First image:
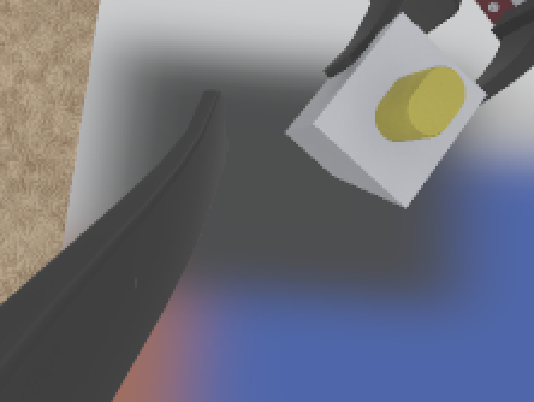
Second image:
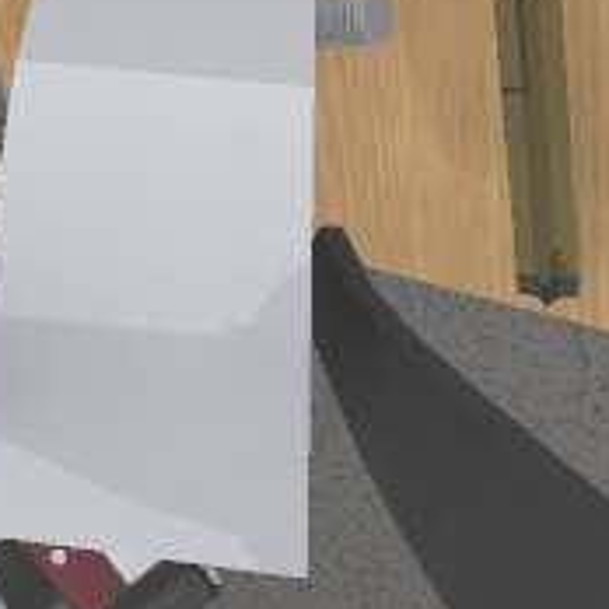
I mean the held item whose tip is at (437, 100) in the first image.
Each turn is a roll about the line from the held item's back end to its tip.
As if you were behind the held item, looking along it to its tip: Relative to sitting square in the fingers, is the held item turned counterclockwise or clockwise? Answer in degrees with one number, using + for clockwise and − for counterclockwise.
8
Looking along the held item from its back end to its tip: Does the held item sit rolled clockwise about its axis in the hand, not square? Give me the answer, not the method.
yes
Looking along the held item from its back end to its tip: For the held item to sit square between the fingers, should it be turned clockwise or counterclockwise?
counterclockwise
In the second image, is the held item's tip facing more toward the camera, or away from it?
away
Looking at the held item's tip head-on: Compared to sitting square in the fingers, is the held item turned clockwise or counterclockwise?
counterclockwise
